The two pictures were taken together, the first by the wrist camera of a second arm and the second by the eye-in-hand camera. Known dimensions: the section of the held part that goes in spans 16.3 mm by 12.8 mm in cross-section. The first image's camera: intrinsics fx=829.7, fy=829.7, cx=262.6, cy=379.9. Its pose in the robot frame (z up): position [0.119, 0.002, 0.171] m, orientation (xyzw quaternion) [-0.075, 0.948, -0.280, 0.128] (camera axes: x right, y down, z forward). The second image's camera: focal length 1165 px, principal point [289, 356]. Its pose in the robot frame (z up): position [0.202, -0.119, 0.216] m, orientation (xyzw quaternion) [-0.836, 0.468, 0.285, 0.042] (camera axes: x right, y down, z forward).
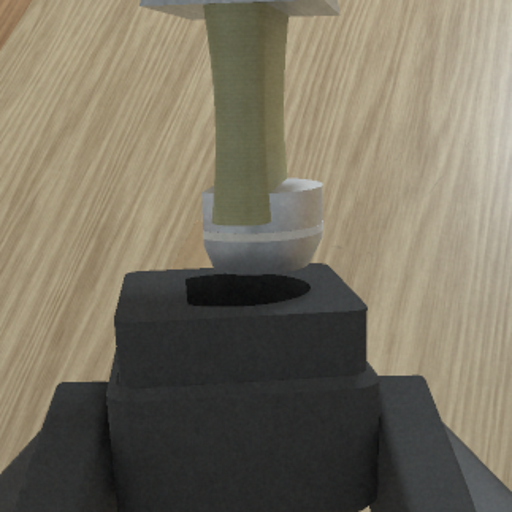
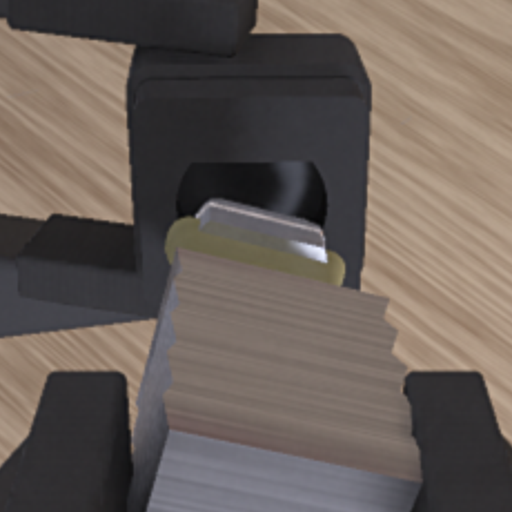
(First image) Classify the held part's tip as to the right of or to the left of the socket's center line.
Right
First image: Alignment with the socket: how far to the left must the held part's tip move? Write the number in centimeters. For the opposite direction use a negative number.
0.26
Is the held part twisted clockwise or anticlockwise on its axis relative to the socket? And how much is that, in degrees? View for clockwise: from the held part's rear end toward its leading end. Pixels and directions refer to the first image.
15.5 deg clockwise
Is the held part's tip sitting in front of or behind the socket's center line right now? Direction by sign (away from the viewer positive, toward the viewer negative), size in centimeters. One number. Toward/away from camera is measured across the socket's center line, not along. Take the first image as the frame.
0.04
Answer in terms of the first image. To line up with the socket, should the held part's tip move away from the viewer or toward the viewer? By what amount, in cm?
0.04 cm toward
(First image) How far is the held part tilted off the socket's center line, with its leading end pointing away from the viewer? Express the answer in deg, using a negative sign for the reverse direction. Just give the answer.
0.9
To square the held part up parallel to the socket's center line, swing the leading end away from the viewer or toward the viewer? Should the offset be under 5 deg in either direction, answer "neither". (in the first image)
neither
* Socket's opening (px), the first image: [234, 288]
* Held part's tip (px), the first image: [255, 263]
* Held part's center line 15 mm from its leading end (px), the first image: [252, 133]
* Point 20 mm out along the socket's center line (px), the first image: [227, 115]
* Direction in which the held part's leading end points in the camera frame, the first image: [0.02, 0.94, 0.34]
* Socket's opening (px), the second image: [252, 207]
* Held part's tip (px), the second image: [254, 237]
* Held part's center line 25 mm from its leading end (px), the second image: [259, 338]
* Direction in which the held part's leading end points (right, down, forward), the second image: [-0.04, -0.50, 0.86]
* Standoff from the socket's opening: 0.30 cm
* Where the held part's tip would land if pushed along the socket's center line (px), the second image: [254, 227]
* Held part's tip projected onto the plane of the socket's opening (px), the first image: [255, 287]
